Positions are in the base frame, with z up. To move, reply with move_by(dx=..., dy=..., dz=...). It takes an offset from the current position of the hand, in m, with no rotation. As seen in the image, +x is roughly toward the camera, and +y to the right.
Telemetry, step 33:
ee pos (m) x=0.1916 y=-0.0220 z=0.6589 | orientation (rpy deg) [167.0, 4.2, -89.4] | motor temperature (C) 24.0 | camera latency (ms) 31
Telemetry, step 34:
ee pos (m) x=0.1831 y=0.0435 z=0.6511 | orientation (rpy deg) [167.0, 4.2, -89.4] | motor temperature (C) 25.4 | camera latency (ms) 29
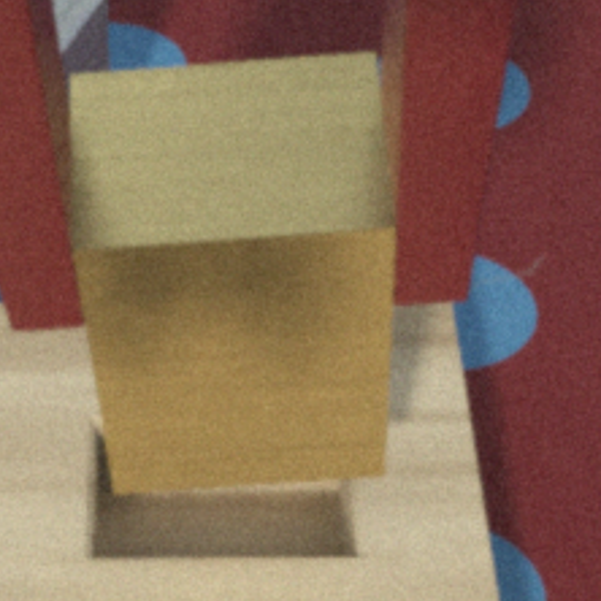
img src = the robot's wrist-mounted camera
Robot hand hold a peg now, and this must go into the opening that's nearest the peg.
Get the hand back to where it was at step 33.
move_by(dx=0.0085, dy=-0.0655, dz=0.0078)
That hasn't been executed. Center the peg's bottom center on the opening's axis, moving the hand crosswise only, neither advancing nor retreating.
move_by(dx=0.0003, dy=-0.0016, dz=0.0000)
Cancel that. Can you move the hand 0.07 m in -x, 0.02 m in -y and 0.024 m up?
move_by(dx=-0.0700, dy=-0.0200, dz=0.0240)
